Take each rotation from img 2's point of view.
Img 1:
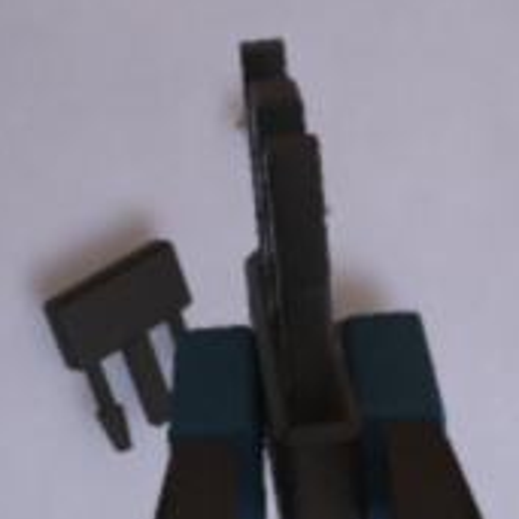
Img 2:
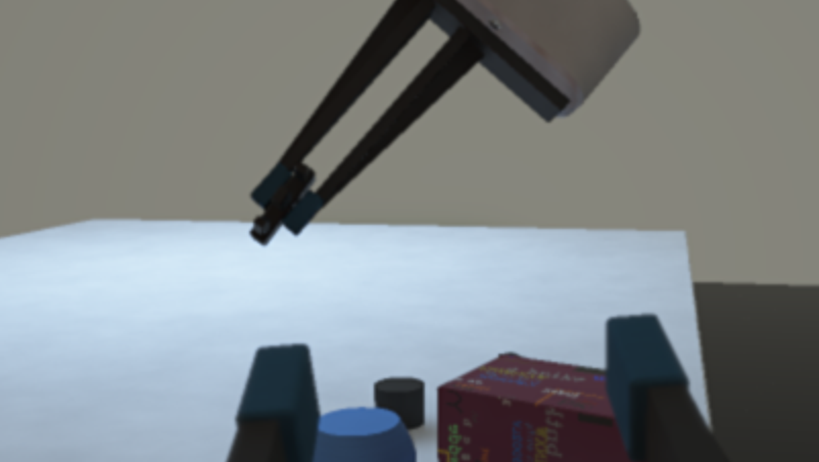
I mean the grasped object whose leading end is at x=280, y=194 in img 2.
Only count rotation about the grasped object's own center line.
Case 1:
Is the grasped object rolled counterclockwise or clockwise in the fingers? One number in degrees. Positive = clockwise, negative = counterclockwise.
-4
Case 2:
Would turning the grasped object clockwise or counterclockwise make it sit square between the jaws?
Clockwise
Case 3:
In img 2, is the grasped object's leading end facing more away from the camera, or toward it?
Toward
